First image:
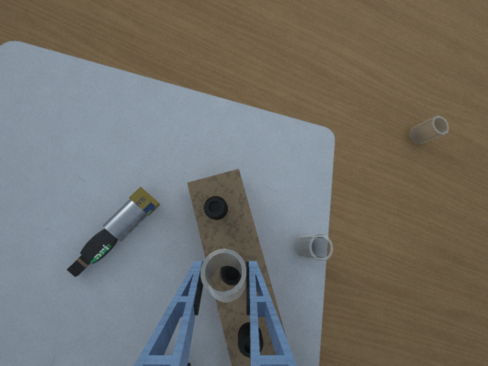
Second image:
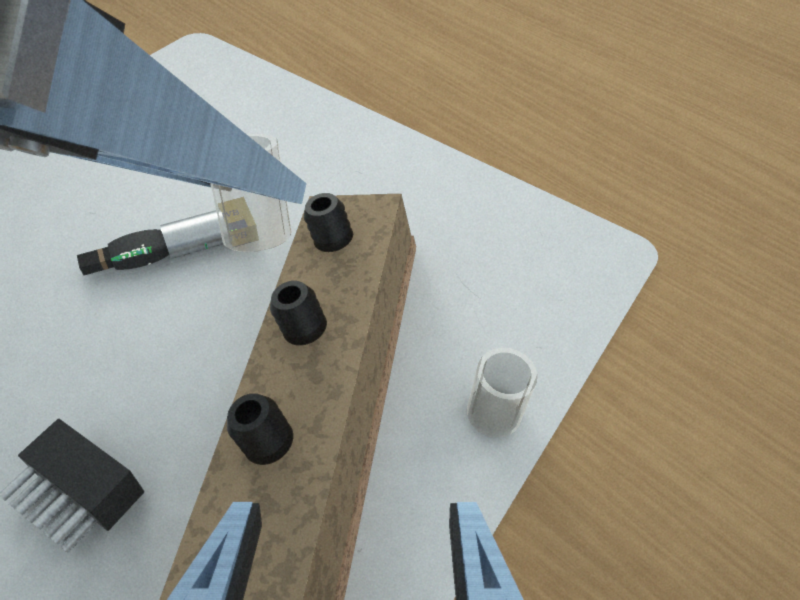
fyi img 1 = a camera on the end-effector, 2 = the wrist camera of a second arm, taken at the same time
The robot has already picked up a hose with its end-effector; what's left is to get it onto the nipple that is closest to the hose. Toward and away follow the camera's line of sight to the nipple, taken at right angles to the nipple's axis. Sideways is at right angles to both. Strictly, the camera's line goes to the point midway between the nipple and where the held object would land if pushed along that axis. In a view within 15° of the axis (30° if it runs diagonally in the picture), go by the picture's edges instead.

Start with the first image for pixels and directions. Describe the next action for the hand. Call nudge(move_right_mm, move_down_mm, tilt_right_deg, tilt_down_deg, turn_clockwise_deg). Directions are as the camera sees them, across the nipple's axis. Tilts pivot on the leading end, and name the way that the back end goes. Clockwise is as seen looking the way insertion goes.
nudge(2.0, 0.4, 1, 20, 0)
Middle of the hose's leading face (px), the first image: (227, 281)
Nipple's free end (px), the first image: (232, 273)
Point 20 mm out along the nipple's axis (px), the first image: (231, 280)
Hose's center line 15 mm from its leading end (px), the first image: (225, 276)
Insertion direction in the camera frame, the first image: [-0.02, 0.18, 0.98]
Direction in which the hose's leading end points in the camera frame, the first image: [0.00, 0.50, 0.87]
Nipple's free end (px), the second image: (289, 294)
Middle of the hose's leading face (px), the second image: (257, 236)
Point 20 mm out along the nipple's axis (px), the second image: (268, 252)
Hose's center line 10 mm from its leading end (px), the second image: (251, 205)
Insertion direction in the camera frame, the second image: [0.18, 0.64, 0.75]
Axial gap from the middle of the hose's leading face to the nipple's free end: 25.9 mm
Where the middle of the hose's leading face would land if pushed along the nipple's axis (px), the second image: (284, 292)
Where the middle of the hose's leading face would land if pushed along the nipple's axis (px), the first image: (228, 273)
